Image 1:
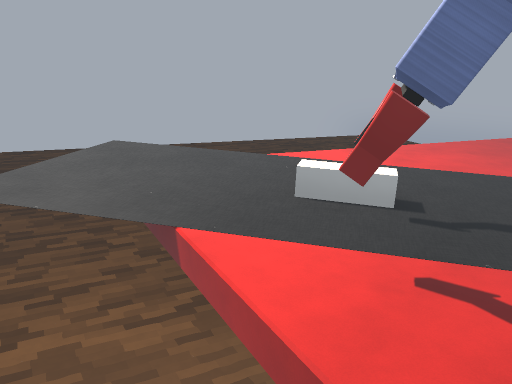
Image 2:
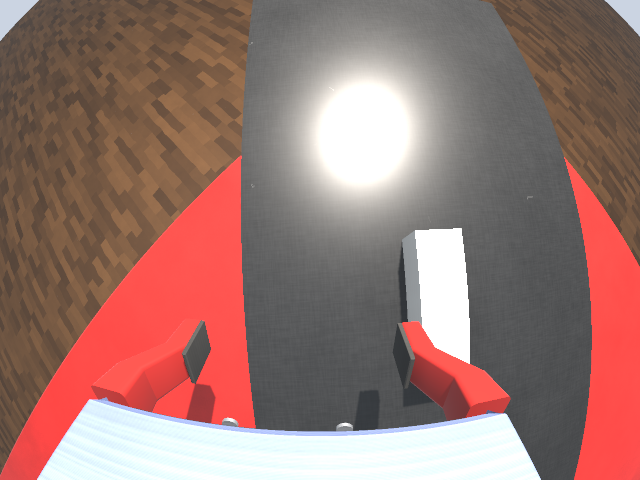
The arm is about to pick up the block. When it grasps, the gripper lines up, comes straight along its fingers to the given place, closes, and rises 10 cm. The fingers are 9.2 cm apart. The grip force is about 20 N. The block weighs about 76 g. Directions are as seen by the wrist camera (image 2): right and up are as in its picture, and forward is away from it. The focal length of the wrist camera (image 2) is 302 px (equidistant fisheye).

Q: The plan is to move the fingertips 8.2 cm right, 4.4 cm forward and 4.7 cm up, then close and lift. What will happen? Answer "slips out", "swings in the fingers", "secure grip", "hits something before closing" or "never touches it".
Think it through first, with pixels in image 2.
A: Open fingertips: (363, 241) and (493, 241)
Their height above the table: 1.9 cm
Way in: clear.
The fingers overlap it by 1.8 cm from their tips.
Width at the pads: 3.1 cm
Once gripped, the pads press on it head-on.
Weight: about 76 g
Center of mass: (436, 303)
The pads can hold that.
Answer: secure grip
